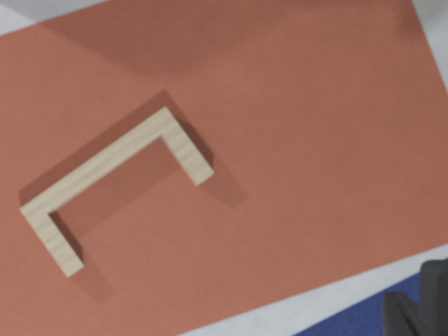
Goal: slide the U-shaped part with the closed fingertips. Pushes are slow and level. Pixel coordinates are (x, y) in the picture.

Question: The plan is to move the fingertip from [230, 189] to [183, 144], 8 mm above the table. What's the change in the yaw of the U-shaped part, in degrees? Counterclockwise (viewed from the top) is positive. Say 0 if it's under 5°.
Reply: 17
